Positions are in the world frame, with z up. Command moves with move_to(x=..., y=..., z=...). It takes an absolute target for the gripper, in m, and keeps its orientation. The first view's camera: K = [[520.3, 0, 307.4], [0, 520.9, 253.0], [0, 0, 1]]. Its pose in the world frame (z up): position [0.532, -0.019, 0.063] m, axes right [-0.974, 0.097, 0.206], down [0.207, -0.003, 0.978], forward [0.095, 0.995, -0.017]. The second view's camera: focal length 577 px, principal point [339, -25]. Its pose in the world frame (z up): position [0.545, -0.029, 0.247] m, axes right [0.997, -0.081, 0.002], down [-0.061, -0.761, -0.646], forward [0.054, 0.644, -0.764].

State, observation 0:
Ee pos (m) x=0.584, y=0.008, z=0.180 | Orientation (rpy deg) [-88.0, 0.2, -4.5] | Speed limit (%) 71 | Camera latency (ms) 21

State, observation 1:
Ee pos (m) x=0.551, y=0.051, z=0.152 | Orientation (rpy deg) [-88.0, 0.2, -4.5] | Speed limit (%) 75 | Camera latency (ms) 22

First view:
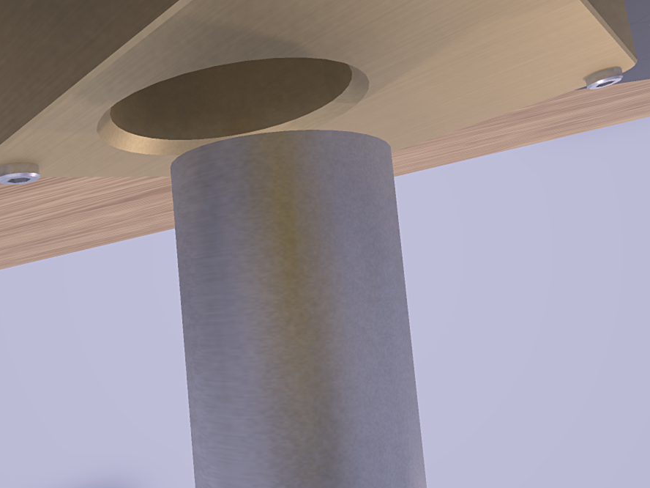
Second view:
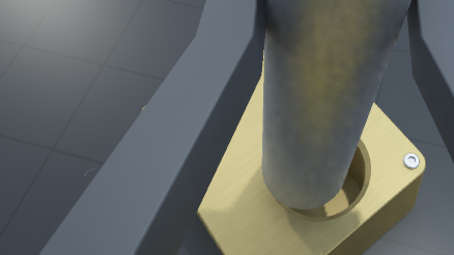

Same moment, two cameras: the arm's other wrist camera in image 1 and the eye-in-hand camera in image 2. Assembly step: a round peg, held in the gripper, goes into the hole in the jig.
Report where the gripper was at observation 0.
x=0.584, y=0.008, z=0.180

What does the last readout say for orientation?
[-88.0, 0.2, -4.5]

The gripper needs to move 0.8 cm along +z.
move_to(x=0.551, y=0.051, z=0.160)
